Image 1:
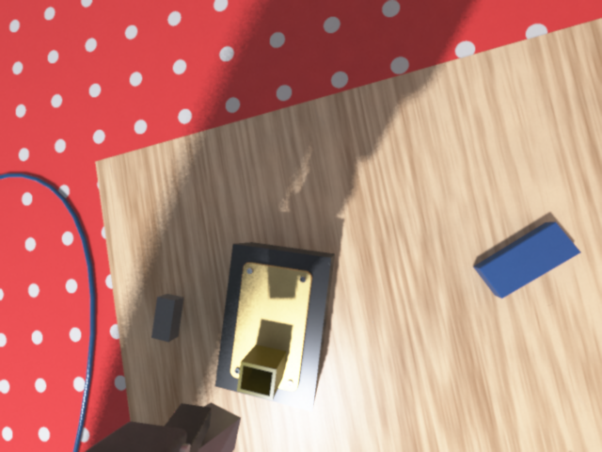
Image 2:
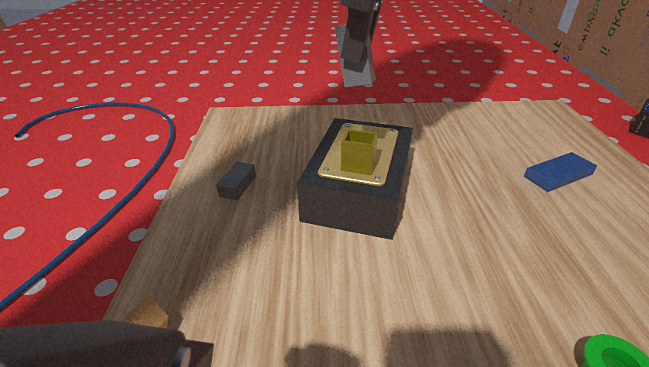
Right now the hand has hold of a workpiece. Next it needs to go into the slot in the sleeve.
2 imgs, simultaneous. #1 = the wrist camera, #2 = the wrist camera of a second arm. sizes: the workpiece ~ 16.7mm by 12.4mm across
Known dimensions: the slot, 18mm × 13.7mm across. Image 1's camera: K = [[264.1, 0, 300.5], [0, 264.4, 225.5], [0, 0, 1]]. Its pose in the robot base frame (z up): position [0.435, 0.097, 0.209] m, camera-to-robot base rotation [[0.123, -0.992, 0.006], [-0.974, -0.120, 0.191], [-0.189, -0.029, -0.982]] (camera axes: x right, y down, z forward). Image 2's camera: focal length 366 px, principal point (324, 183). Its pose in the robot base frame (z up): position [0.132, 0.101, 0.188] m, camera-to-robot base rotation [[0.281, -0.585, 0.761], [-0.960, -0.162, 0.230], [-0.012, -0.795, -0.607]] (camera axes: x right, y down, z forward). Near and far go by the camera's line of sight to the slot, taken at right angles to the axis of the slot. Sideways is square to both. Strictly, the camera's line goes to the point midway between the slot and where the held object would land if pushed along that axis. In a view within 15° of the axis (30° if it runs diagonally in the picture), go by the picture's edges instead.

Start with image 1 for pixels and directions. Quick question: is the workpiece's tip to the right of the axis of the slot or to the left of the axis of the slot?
left

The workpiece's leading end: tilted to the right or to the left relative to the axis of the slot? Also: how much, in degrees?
16.0 deg right

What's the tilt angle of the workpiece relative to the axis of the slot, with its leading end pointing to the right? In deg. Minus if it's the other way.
16.0

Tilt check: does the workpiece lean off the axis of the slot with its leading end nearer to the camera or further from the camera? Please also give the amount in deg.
2.1 deg further

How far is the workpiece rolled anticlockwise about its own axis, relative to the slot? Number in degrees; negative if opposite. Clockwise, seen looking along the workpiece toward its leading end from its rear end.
-1.1

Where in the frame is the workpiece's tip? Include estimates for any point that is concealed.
(222, 424)

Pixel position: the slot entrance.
(256, 380)

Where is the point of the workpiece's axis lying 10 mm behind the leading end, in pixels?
(206, 436)

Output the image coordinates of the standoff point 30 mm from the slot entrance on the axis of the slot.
(233, 416)

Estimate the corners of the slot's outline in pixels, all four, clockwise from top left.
(243, 365), (272, 372), (269, 396), (240, 388)

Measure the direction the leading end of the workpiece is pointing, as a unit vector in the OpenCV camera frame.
[0.39, 0.21, 0.90]

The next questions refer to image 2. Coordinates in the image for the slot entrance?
(359, 137)

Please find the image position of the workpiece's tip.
(360, 83)

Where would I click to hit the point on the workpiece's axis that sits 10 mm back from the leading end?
(358, 67)

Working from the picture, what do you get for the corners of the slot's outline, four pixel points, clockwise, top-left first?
(349, 130), (374, 133), (371, 143), (344, 140)

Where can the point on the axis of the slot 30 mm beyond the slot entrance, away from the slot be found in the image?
(362, 95)

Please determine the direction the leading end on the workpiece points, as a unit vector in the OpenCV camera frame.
[0.19, 0.89, 0.41]

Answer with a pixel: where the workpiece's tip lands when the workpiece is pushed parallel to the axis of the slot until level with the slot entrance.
(357, 136)

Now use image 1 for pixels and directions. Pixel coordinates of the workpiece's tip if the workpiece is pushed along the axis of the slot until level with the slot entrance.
(253, 378)
